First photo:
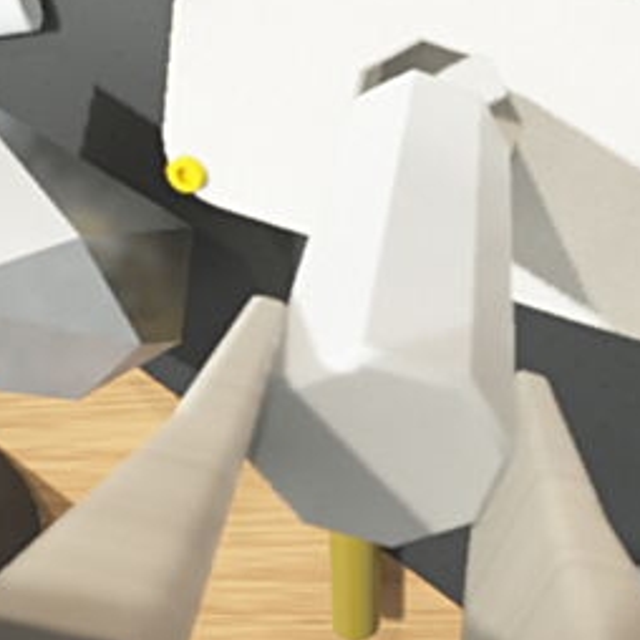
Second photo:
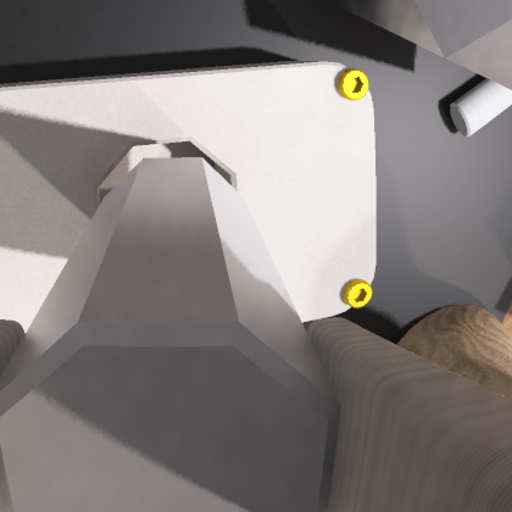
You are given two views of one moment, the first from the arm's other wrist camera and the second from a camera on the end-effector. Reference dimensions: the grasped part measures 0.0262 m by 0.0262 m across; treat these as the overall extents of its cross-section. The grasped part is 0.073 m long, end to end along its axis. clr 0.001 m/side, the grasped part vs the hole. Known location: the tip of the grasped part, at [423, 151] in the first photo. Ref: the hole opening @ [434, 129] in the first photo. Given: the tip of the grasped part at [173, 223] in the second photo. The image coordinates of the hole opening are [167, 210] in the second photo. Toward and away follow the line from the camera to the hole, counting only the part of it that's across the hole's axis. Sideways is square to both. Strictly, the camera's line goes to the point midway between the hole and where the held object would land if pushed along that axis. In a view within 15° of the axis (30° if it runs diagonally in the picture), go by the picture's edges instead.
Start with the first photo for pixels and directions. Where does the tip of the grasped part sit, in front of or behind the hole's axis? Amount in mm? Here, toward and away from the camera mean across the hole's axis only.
0.0 mm

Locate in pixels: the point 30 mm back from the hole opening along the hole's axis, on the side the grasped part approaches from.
[396, 202]

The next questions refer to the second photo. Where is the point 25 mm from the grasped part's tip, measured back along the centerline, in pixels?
[171, 268]

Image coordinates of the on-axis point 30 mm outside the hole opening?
[190, 258]

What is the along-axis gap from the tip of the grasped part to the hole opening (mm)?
10.0

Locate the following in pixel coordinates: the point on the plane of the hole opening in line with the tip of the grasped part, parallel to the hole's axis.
[167, 210]

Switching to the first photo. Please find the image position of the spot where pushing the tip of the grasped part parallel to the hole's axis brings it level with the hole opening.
[434, 130]
